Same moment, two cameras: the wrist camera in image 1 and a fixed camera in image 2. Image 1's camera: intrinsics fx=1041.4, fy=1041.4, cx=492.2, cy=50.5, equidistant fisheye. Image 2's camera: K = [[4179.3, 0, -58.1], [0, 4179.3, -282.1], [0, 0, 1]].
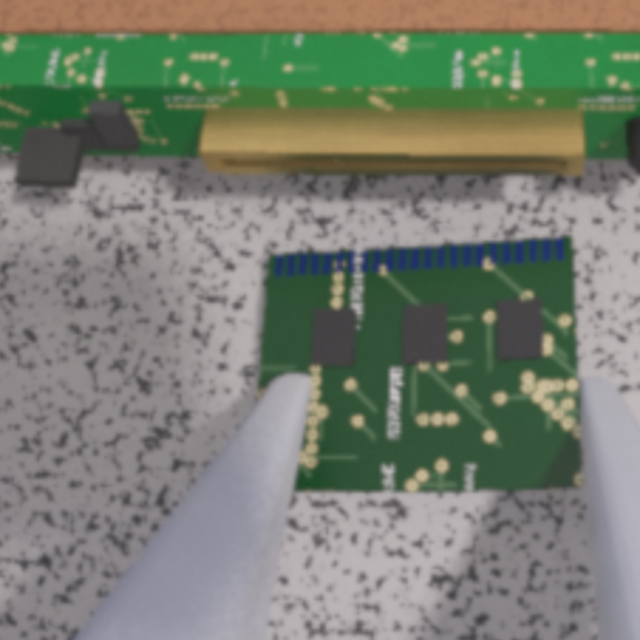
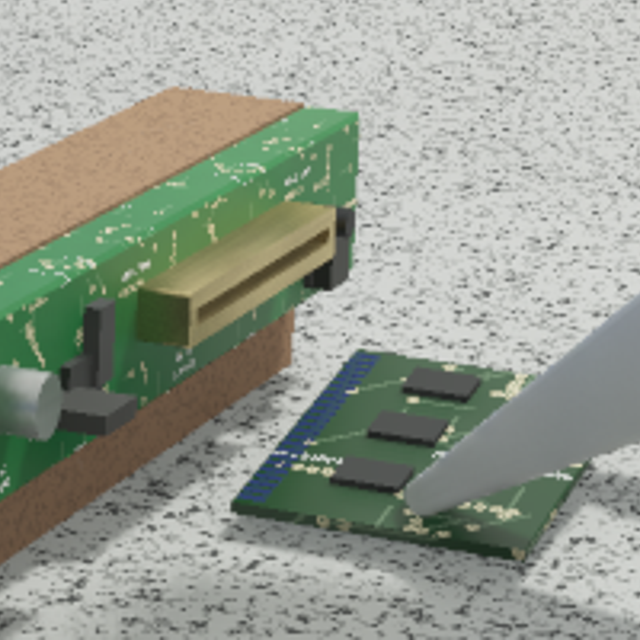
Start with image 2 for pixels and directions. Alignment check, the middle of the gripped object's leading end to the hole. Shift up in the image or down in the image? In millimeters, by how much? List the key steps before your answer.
Leading end at (295, 427), hole at (265, 274)
Gap along the axis ≈ 4.1 mm
Pushed straight in, it lands at (265, 422)
Its miss has a component of 146.3 px down in the image
Scale that way ≈ 7.85 px/mm
Offset = 146.3 / 7.85 = 18.6 mm
Final answer: 18.6 mm up
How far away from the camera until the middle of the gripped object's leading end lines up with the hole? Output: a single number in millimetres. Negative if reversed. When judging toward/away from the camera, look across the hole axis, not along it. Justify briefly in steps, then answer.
Image 2: leading end at (295, 427), hole at (265, 274)
Image 1: leading end at (416, 247), hole at (390, 164)
Let g be the gap along the axis, d the offset away from image 2's camera, and s the offset downward in image 2
s ≈ 18.6 mm
In image 2 it looks 6.4 mm out along the axis: 0.95 g + 0.33 d - 0.01 s = 6.4
In image 1 it looks 4.7 mm across the axis (right is positive): 0.98 d - 0.17 s = 4.7
Solving: g = 4.1 mm, d = 8.0 mm
Final answer: -8.0
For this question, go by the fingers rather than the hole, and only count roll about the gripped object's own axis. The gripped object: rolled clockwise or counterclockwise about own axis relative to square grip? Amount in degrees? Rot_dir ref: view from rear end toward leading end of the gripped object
10° counterclockwise
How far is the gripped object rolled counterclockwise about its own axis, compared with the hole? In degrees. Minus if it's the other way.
10
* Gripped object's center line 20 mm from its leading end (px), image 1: (413, 372)
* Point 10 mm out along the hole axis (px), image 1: (386, 231)
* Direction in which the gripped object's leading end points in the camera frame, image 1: [-0.01, -0.84, 0.54]
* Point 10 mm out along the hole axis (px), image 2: (339, 285)
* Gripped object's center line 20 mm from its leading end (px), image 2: (444, 451)
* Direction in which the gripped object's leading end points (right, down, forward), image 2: [-0.91, -0.08, 0.41]
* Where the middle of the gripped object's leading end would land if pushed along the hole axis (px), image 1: (417, 222)
